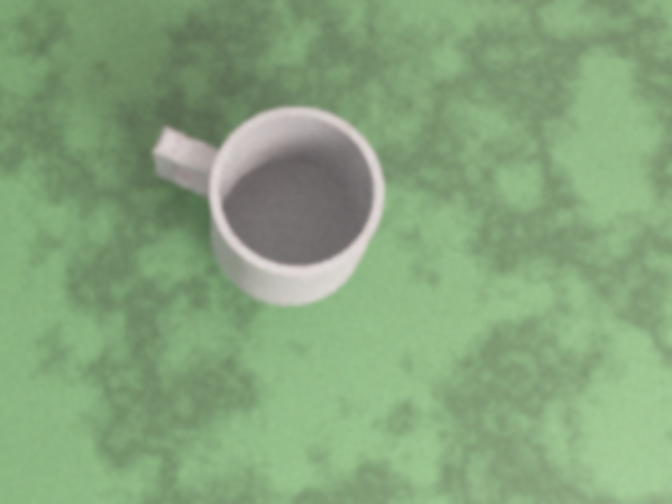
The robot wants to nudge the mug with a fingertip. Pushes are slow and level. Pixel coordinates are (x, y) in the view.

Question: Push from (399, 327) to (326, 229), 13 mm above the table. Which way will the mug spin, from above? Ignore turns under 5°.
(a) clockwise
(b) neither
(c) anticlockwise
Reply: c
